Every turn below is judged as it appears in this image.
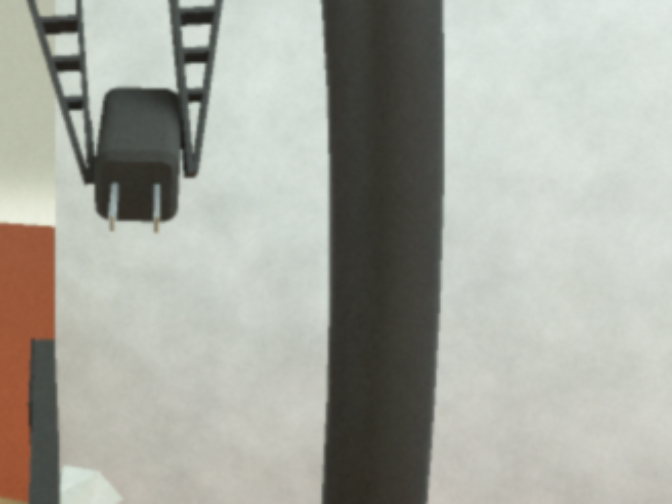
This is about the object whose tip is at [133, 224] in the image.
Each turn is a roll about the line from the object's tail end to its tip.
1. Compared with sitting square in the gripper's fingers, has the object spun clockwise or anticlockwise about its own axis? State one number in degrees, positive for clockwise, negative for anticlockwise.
1
